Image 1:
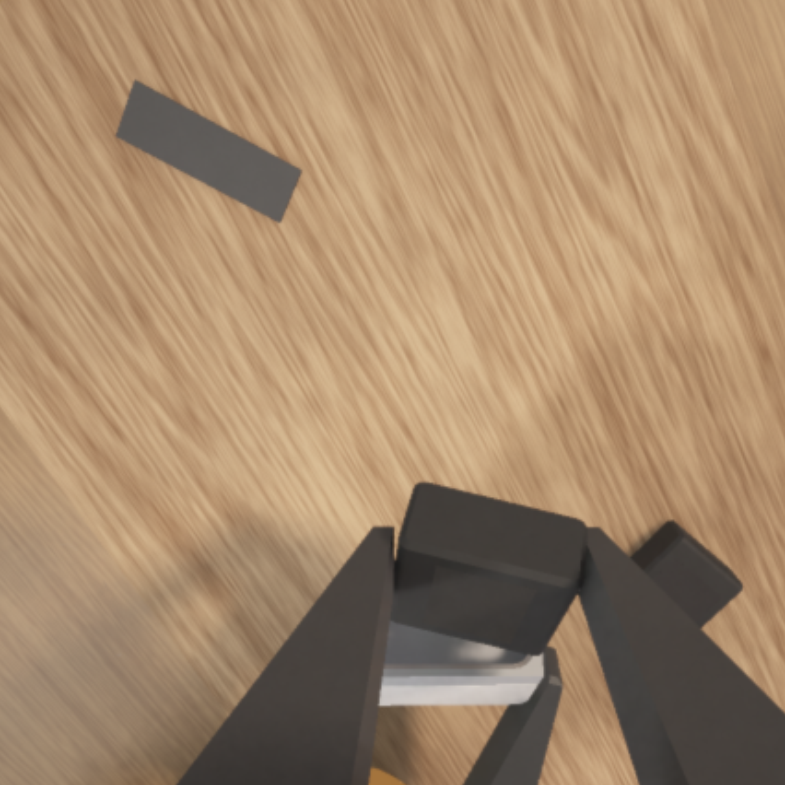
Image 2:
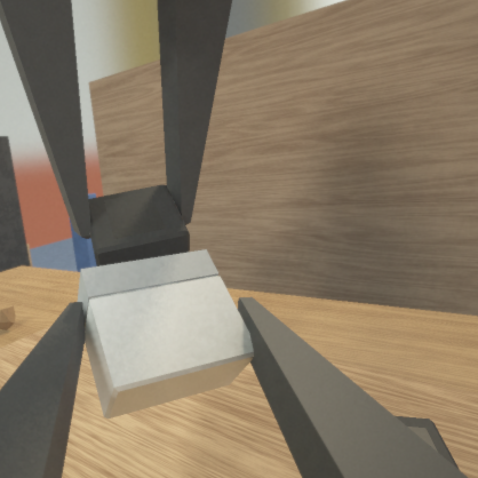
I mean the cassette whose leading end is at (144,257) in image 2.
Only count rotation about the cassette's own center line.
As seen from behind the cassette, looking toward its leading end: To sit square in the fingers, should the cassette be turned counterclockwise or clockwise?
counterclockwise
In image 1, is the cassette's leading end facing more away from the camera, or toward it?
away
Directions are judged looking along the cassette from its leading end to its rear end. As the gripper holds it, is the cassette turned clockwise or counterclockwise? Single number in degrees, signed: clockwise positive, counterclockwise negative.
-11.4
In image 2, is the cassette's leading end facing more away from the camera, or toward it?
toward
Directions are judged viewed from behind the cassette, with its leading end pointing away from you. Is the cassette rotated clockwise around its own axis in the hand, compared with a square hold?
yes
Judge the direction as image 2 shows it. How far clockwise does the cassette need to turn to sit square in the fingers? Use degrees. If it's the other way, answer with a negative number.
11.4
